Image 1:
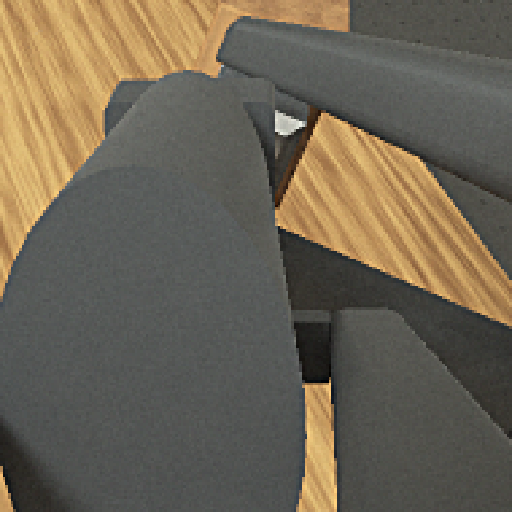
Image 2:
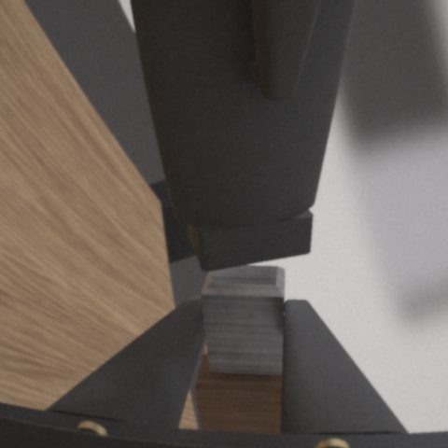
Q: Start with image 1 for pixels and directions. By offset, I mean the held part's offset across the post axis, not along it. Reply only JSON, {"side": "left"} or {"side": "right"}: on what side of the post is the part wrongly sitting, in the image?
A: {"side": "left"}
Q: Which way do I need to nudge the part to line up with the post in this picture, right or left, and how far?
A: Right, 4.0 mm
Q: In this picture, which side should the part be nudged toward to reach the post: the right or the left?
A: It should be nudged toward the right.
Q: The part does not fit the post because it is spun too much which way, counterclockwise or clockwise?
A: counterclockwise
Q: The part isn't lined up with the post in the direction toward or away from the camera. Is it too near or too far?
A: Too near
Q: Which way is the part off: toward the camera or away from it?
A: Toward the camera, 0.7 mm.
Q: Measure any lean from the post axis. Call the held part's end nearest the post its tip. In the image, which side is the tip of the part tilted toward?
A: Left
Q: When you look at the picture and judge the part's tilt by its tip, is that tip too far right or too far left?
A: The tip is too far left.
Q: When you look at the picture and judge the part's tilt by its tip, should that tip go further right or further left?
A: The tip should go further right.
